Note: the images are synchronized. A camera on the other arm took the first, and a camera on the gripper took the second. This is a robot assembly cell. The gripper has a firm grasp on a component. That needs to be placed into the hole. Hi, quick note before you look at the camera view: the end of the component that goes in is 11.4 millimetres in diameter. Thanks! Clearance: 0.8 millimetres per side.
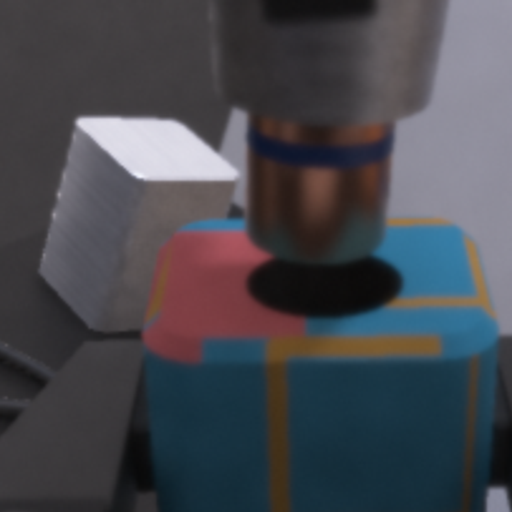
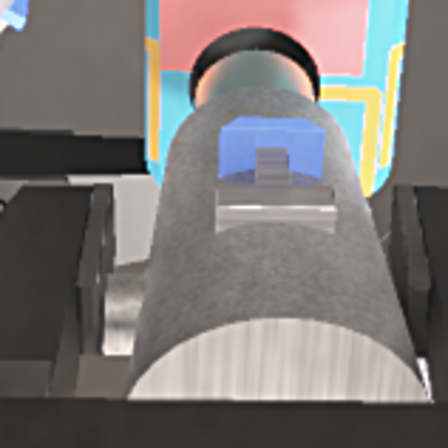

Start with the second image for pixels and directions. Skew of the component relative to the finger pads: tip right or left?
left
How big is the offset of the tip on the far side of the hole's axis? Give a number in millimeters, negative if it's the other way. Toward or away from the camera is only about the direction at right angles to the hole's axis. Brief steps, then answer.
The second image: tip at (254, 100), hole at (254, 88)
The first image: tip at (314, 235), hole at (324, 282)
Let g be the gap along the axis, d the offset away from the second image's camera, and s the offset to the right in the second image
s ≈ -0.1 mm
In the second image it looks 1.2 mm out along the axis: 0.44 g + 0.9 d = 1.2
In the first image it looks 3.7 mm out along the axis: 0.89 g + 0.04 d + 0.45 s = 3.7
Solving: g = 4.2 mm, d = -0.7 mm
So: -0.7
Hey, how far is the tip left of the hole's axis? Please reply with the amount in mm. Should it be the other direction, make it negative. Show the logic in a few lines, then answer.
Tip at (254, 100), hole at (254, 88)
Gap along the axis ≈ 4.2 mm
Pushed straight in, it lands at (253, 80)
Its miss has a component of 0.8 px left
Scale that way ≈ 10.23 px/mm
Offset = 0.8 / 10.23 = 0.1 mm
So: 0.1
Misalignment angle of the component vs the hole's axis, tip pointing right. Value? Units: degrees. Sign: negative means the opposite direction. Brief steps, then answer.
Tip at (254, 100)
30 mm back along its center line: (266, 285)
If it were straight, that would be at (259, 267)
The difference has a component of 6.5 px right
At about 12.54 px/mm, that's 6.5 / 12.54 = 0.5 mm
Its rear end leans asin(0.5 / 30) = 1° that way, so its tip points left
So: -1
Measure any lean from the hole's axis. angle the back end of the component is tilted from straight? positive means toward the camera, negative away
-4°
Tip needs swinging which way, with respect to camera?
Away from the camera.
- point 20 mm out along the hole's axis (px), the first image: (323, 42)
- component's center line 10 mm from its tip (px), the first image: (321, 115)
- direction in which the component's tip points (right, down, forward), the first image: [-0.04, 0.86, 0.50]
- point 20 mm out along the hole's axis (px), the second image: (257, 187)
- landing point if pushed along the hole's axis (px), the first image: (315, 282)
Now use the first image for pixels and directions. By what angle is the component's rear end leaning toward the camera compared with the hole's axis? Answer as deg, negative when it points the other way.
-1
